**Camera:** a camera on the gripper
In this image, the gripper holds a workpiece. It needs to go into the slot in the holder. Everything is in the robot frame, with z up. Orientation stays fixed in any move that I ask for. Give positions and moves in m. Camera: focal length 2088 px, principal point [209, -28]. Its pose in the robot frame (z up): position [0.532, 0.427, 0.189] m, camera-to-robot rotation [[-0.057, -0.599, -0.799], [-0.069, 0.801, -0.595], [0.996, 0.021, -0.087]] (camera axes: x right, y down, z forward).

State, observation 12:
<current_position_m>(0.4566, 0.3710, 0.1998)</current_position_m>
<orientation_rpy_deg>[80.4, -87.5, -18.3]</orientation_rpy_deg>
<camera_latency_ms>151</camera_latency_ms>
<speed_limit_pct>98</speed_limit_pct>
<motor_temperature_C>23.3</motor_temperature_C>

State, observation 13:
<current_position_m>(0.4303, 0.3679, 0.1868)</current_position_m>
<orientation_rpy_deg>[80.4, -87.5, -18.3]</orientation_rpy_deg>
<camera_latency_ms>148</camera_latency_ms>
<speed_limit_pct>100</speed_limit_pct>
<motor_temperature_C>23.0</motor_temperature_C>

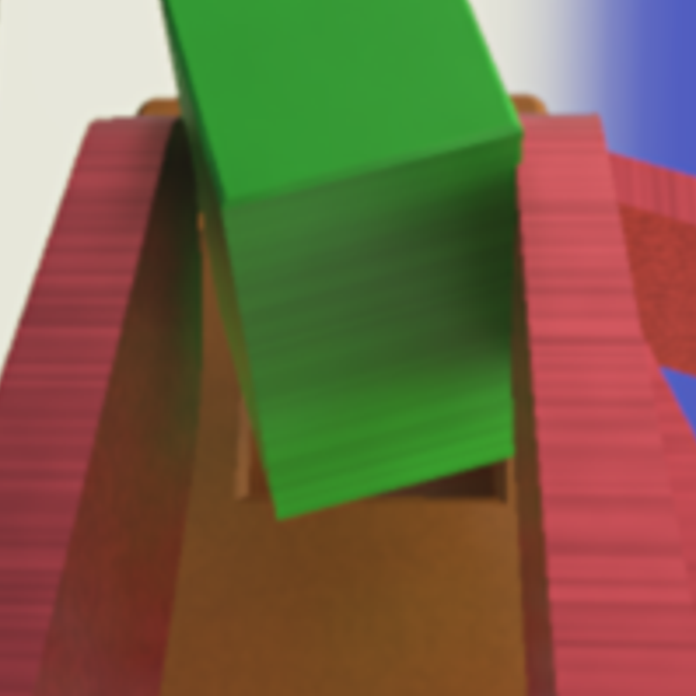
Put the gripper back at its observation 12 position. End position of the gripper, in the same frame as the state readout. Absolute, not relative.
(0.4566, 0.3710, 0.1998)
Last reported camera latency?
148 ms
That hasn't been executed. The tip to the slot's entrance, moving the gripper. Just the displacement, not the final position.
(-0.0080, -0.0043, 0.0005)
